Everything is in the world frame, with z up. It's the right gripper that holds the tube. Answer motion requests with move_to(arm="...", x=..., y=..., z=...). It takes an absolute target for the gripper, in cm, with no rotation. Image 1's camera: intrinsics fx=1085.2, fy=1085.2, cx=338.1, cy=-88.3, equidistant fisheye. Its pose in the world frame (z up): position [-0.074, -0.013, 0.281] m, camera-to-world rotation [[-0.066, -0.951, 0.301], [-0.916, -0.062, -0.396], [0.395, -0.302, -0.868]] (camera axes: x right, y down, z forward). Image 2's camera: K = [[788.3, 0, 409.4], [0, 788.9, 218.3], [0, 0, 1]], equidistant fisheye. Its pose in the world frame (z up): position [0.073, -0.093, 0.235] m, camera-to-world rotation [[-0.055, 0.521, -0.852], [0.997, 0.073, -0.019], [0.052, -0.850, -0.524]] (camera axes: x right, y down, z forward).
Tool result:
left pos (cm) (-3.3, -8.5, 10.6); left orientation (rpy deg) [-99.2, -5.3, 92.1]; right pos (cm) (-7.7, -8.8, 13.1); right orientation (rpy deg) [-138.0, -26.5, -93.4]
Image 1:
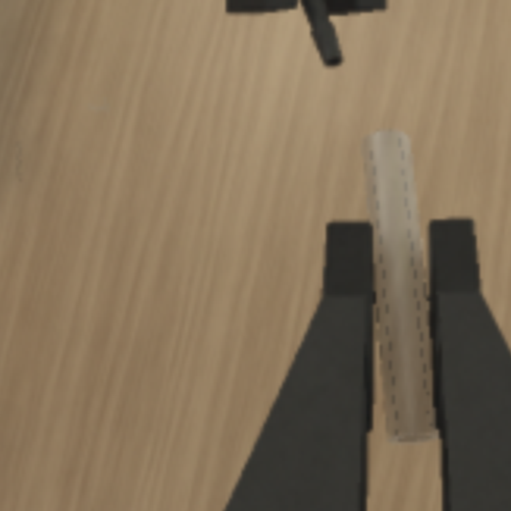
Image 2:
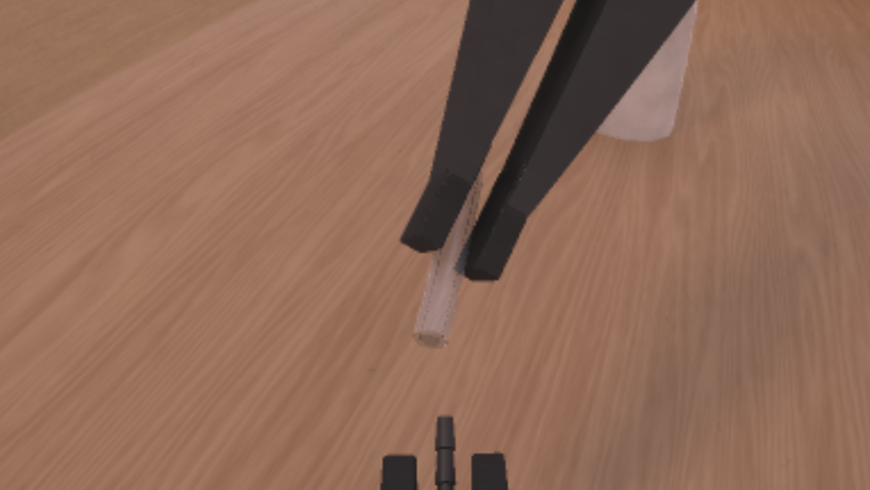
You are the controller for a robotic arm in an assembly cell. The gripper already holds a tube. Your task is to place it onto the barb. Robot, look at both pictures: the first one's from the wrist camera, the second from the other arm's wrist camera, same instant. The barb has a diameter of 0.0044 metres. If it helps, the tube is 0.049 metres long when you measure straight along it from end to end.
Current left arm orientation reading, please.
[-99.2, -5.3, 92.1]

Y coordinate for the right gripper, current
-8.8 cm

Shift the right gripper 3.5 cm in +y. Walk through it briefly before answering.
Now at (-7.7, -8.8, 13.1)
Move by (0.0, 3.5, 0.0)
x: -7.7 + 0.0 = -7.7
y: -8.8 + 3.5 = -5.3
z: 13.1 + 0.0 = 13.1
=> move_to(arm="right", x=-7.7, y=-5.3, z=13.1)
